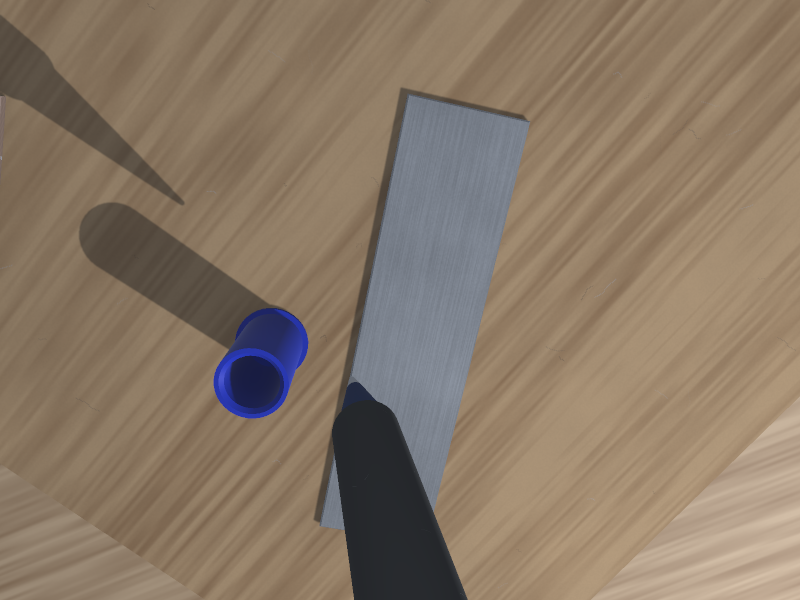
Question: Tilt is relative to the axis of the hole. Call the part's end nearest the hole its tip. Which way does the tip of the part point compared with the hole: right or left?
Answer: Left

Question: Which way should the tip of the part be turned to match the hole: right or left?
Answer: Right

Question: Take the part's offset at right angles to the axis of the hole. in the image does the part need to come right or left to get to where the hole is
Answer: left

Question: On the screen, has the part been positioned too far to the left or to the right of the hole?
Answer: It has been positioned too far to the right.

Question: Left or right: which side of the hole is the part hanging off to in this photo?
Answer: right

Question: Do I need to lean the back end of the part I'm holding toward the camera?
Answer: No.

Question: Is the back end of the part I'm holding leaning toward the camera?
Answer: Yes.

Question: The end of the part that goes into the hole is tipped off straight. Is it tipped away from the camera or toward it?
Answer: away

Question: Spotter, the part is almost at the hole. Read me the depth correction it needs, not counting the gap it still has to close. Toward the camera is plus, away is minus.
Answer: -13.8 mm

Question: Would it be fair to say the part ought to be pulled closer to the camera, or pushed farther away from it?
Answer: pushed
